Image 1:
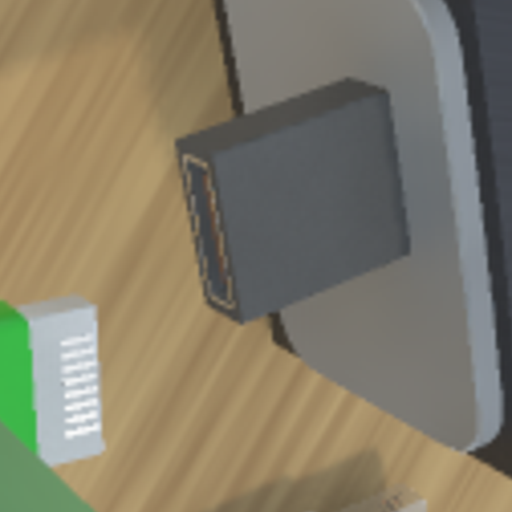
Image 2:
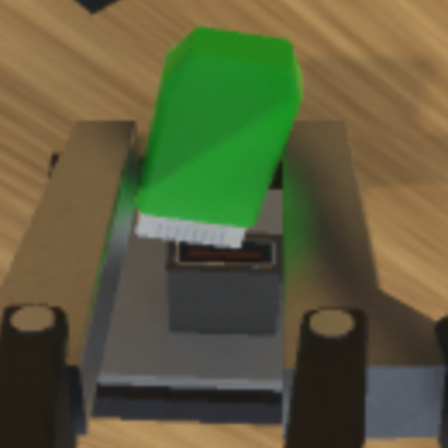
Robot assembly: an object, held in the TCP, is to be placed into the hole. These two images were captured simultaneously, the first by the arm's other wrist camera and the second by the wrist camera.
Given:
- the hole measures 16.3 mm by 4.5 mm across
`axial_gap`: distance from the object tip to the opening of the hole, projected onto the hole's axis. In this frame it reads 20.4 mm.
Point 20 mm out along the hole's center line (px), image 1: (44, 296)
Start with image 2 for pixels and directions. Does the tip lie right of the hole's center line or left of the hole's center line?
Left
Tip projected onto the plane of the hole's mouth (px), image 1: (261, 304)
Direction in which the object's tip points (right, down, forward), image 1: [0.91, -0.18, 0.37]
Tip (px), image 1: (91, 374)
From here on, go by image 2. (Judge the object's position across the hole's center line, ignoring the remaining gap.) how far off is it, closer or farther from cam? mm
closer, 8.9 mm
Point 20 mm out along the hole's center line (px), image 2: (227, 185)
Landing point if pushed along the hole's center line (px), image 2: (189, 296)
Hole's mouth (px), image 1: (209, 232)
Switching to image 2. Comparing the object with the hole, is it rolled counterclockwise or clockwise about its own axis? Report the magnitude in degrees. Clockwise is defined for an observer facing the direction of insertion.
0°
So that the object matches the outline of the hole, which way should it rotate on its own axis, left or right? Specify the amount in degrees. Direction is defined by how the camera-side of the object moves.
0°
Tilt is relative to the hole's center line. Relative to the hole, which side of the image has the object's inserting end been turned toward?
Left
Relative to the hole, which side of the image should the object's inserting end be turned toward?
Right
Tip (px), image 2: (188, 231)
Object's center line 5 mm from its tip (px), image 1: (45, 384)
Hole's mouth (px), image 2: (225, 251)
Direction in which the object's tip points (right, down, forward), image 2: [-0.22, 0.66, 0.72]
